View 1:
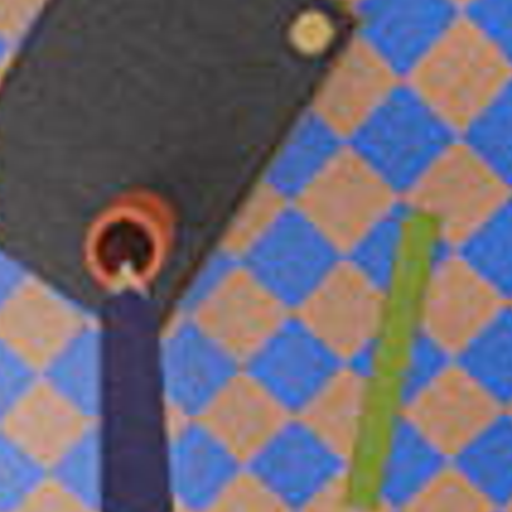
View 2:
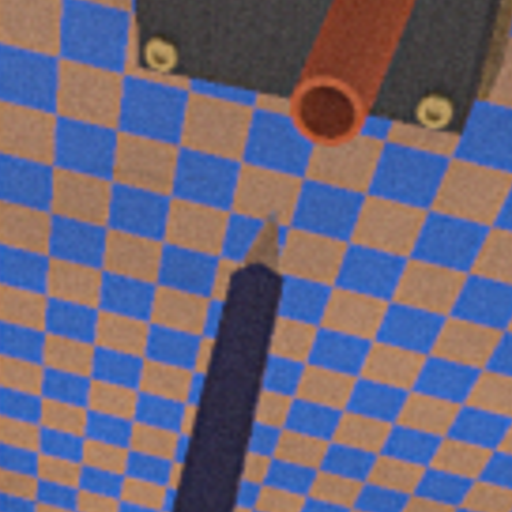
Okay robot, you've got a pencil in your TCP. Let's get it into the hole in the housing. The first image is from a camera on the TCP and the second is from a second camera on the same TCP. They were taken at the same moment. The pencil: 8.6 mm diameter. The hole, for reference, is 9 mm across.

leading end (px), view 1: (126, 265)
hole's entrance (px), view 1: (124, 249)
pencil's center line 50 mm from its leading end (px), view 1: (132, 430)
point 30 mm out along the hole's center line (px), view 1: (107, 273)
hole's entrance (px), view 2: (326, 112)
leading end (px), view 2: (273, 212)
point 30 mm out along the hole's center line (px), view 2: (261, 265)
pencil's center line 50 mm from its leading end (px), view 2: (218, 447)
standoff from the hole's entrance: 21.8 mm
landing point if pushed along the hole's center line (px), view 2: (321, 102)
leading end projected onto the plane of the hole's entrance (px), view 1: (137, 249)

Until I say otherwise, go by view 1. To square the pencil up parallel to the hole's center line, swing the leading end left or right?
right

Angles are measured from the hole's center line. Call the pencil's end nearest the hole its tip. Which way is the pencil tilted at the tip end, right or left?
Left

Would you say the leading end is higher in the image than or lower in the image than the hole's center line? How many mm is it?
higher, 0.1 mm

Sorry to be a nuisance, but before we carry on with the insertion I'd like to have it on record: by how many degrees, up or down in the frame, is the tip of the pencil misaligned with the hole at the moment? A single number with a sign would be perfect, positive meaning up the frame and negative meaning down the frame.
+15°

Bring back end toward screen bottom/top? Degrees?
Toward screen top, 15°

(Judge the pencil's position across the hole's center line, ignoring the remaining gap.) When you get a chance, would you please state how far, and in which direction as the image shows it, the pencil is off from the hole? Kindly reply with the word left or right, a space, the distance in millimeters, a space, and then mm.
right 1.9 mm

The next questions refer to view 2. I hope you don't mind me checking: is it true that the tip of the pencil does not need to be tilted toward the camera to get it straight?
No
